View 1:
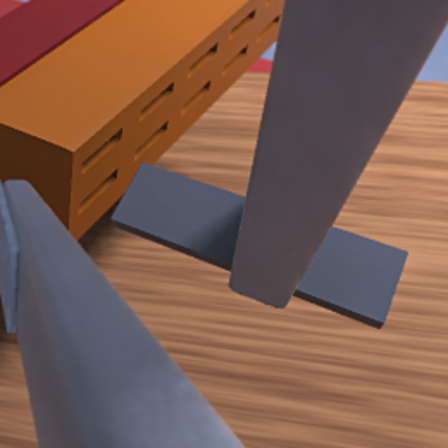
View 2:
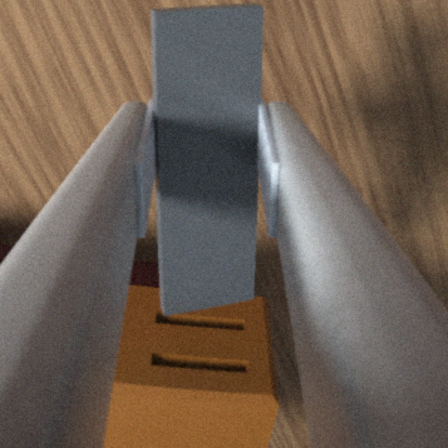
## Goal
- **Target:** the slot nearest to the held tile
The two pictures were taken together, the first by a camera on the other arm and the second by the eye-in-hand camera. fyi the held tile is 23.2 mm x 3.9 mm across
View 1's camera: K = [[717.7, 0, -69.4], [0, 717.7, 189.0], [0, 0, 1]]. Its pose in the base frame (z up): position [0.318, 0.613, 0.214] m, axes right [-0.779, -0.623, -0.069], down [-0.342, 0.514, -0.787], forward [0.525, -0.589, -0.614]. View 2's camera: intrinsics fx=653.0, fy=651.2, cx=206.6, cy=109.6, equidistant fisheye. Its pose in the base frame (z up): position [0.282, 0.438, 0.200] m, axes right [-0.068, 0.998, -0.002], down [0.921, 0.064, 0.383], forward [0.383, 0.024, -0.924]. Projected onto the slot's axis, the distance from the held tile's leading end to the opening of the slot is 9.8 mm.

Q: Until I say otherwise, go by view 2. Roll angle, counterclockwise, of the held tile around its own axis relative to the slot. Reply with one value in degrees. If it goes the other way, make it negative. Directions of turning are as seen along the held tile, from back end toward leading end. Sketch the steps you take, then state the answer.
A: Across its leading end, its midline runs from x=162, y=312 to x=250, y=295
Matched to the slot, that would run from x=161, y=303 to x=253, y=303
So it's rolled about 18° counterclockwise
Final answer: 18
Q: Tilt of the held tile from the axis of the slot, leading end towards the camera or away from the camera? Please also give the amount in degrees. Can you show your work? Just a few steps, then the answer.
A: If it were straight, the held tile would be seen about 51° from end-on
It's seen about 53° from end-on
Its back end leans 53 - 51 = 2° away from the camera, so its leading end points towards the camera
Final answer: towards, 2°
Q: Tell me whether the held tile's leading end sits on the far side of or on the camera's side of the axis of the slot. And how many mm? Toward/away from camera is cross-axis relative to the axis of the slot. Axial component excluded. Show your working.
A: View 2: leading end at x=207, y=303, slot at x=200, y=321
View 1: leading end at x=126, y=193, slot at x=98, y=190
Let g be the gap along the axis, d the offset away from view 2's camera, and s the offset to the right in view 2
s ≈ 1.1 mm
In view 2 it looks 4.7 mm out along the axis: 0.76 g + 0.66 d = 4.7
In view 1 it looks -2.6 mm across the axis (down is positive): 0.8 d + 0.59 s = -2.6
Solving: g = 9.7 mm, d = -4.1 mm
Final answer: camera's side, 4.1 mm
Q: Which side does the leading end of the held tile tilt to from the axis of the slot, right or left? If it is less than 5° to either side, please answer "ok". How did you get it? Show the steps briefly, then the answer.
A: Leading end at x=207, y=303
50 mm back along its center line: x=207, y=117
If it were straight, that would be at x=233, y=122
The difference has a component of 26.4 px left
At about 4.66 px/mm, that's 26.4 / 4.66 = 5.7 mm
Its back end leans asin(5.7 / 50) = 7° that way, so its leading end points right
Final answer: right
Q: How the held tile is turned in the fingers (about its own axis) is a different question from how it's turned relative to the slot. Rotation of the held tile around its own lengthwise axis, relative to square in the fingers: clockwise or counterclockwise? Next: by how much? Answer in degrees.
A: counterclockwise, 18°
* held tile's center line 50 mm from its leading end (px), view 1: x=297, y=254
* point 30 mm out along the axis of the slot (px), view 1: x=187, y=227
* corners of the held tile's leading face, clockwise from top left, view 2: x=160, y=307, x=248, y=291, x=253, y=299, x=164, y=316
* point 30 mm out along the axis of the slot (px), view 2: x=213, y=228
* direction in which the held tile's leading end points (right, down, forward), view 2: [0.00, 0.94, 0.34]
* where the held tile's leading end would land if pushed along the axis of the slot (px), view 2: x=203, y=332
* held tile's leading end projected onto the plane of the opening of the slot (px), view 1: x=98, y=181
